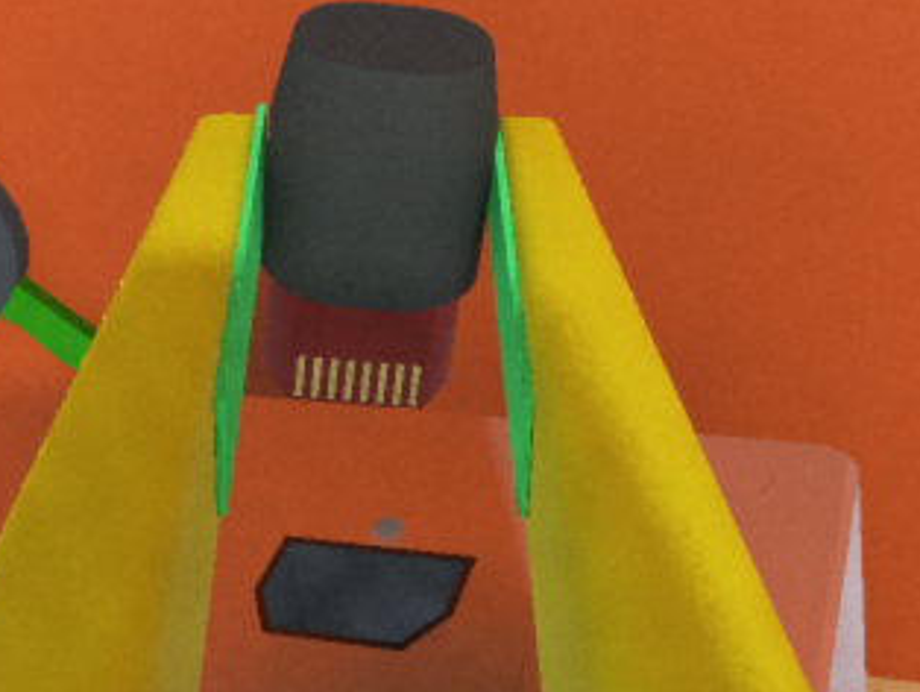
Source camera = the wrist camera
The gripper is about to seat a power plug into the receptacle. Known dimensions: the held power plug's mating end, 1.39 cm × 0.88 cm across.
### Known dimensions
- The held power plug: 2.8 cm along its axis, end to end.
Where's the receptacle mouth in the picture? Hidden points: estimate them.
[356, 592]
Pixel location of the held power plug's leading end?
[355, 369]
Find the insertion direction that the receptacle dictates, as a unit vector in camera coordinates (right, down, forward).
[0.11, 0.93, 0.36]
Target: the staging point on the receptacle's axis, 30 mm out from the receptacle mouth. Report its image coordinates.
[298, 233]
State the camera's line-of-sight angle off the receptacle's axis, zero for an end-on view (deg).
51 degrees
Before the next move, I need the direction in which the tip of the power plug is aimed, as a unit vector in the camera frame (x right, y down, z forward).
[-0.11, 0.91, 0.41]
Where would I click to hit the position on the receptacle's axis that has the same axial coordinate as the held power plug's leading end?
[330, 432]
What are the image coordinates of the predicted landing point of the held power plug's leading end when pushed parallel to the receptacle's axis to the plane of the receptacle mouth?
[378, 523]
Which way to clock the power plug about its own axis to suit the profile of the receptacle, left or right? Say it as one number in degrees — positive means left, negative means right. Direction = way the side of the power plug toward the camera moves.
19
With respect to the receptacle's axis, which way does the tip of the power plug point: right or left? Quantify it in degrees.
left, 13 degrees
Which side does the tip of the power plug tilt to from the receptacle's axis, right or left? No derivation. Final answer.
left
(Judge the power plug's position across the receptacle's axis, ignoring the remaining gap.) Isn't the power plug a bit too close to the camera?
No
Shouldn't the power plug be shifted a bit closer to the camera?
Yes
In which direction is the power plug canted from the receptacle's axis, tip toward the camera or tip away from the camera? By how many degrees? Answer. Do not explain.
away, 5 degrees
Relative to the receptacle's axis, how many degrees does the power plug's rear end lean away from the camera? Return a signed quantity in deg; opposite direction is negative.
-5
